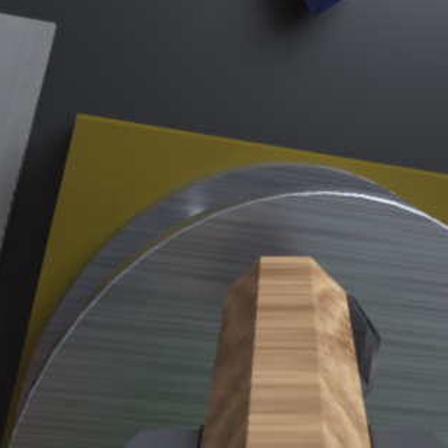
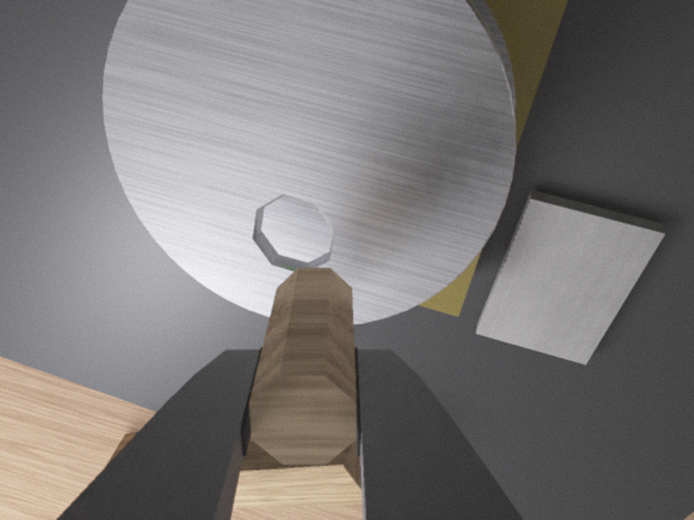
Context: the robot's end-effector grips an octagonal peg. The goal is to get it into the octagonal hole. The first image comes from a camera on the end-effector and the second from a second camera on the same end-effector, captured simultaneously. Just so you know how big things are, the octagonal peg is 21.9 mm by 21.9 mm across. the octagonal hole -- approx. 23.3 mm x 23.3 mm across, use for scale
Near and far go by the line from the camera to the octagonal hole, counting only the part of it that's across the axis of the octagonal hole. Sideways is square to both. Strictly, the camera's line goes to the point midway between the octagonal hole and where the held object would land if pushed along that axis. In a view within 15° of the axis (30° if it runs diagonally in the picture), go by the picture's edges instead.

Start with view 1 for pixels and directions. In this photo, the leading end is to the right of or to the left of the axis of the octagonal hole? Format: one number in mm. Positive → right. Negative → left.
-1.5
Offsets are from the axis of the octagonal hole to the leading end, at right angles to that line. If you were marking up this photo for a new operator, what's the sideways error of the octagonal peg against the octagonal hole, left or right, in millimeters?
Left, 1.5 mm
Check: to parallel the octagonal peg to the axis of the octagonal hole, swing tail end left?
No
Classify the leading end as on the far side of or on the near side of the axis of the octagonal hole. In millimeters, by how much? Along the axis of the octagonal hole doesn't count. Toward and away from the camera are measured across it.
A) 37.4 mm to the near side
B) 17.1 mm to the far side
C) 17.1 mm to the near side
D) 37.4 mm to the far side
C
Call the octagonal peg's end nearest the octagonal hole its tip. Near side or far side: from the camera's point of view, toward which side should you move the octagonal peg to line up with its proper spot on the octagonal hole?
Far side
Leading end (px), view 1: (285, 316)
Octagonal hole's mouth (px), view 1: (319, 357)
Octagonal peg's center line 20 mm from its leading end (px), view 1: (285, 384)
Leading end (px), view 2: (314, 302)
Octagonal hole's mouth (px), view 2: (293, 235)
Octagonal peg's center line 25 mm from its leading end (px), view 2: (310, 343)
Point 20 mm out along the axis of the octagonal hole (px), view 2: (272, 267)
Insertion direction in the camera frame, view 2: [0.22, -0.47, 0.85]
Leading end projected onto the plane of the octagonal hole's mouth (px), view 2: (326, 278)
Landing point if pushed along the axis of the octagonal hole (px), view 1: (270, 289)
